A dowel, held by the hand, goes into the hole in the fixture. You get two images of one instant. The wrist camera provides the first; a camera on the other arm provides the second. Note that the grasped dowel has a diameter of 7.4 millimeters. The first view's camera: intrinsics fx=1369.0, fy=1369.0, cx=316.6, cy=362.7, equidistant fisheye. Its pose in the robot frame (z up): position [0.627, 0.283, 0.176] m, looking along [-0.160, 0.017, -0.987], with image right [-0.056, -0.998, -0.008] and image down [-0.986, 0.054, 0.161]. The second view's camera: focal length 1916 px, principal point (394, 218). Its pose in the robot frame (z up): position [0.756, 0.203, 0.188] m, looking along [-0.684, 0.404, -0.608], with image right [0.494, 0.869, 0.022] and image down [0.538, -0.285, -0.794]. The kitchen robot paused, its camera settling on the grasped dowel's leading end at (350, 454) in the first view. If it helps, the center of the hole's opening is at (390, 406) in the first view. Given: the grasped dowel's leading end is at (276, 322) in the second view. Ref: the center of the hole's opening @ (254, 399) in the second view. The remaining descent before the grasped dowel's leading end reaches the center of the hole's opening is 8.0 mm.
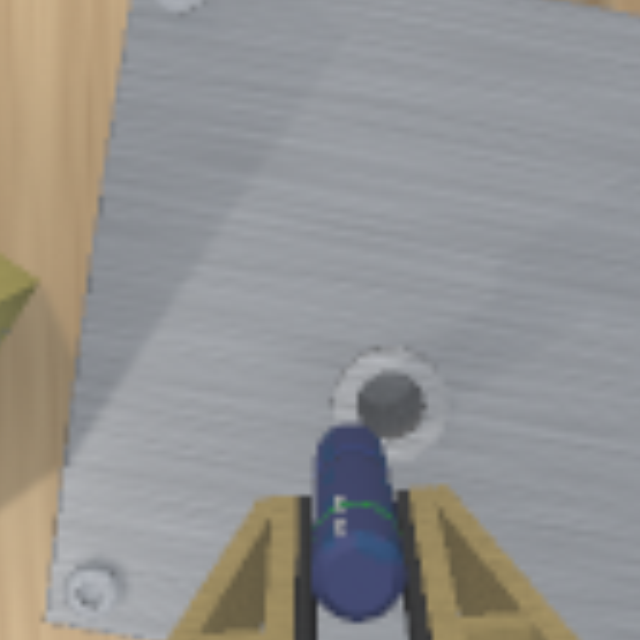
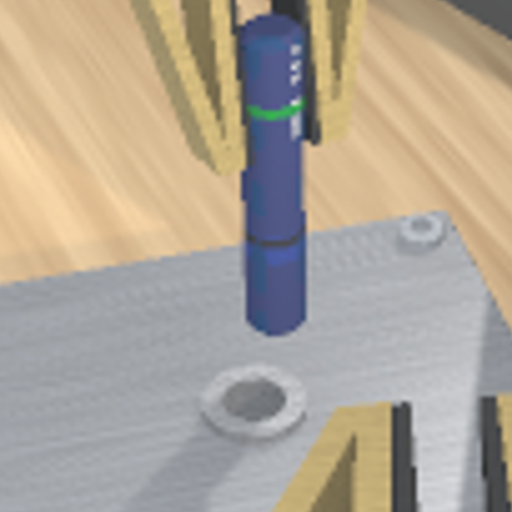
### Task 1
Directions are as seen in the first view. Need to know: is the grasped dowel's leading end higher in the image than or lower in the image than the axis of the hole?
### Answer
Lower
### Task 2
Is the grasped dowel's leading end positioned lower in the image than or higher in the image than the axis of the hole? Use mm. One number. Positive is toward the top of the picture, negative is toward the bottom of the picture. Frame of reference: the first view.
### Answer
-4
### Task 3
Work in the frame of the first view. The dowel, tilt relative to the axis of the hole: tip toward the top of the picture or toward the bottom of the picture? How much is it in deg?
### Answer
0°
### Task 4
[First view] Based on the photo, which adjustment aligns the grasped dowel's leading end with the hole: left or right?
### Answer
Right
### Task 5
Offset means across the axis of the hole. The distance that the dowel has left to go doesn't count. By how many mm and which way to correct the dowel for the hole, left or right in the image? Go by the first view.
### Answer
5 mm right
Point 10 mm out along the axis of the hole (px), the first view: (395, 424)
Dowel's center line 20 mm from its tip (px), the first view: (353, 503)
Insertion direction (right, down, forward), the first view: [0.01, -0.16, 0.99]
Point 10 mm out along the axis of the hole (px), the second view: (252, 338)
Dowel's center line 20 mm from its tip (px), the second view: (273, 192)
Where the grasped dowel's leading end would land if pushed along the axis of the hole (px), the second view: (277, 370)
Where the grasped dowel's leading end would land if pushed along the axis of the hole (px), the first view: (349, 438)
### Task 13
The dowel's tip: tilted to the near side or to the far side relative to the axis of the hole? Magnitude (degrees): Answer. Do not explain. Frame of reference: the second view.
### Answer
0°
